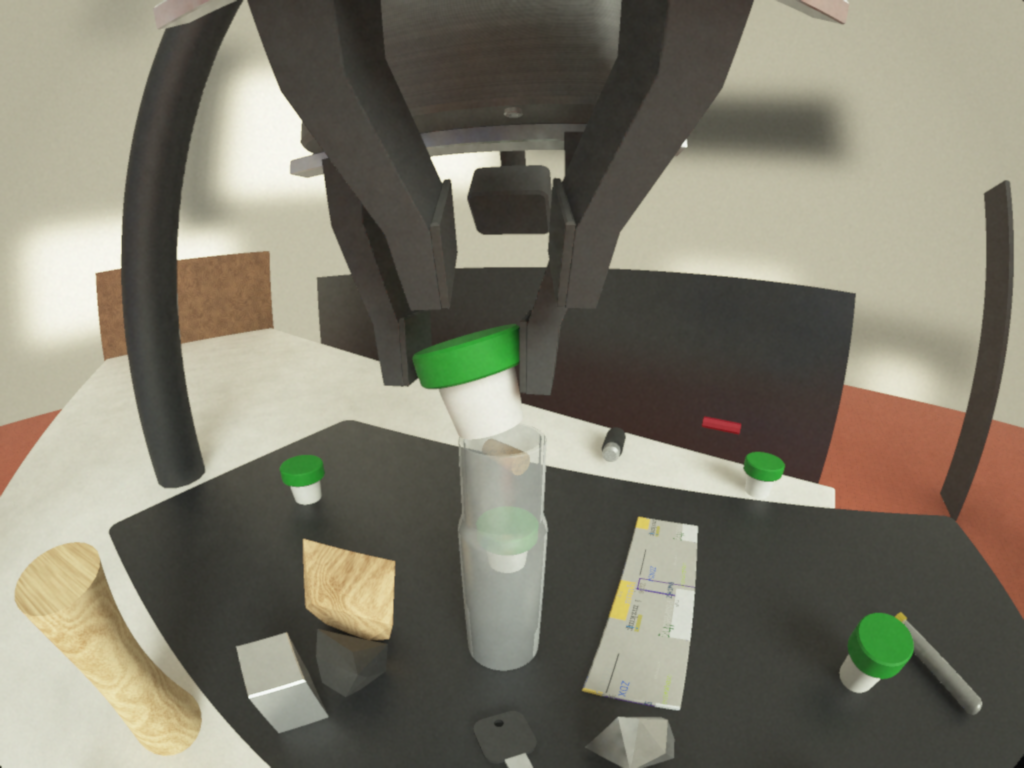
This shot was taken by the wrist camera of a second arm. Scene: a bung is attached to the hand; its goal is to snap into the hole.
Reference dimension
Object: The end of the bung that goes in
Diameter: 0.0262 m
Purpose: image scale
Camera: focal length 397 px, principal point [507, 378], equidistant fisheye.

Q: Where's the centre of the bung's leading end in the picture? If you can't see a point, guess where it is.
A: [490, 425]
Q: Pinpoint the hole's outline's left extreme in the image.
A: [463, 437]
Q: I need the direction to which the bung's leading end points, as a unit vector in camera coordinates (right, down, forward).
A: [0.27, 0.94, 0.19]
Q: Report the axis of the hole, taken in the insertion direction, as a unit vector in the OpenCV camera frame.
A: [0.00, 0.97, 0.26]
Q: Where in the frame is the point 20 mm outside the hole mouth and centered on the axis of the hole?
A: [502, 382]
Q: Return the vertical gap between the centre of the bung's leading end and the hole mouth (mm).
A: 5.0 mm
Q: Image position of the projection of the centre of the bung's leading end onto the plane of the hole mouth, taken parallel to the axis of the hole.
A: [490, 438]
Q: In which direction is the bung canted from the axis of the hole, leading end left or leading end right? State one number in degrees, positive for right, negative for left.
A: 16
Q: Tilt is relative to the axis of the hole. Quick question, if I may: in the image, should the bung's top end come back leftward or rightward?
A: It should come back 16° rightward.
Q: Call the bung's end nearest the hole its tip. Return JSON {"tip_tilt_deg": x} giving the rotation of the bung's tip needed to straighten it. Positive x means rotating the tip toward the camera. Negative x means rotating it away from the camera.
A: {"tip_tilt_deg": -4}
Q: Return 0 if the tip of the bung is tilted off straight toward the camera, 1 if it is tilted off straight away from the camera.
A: 0
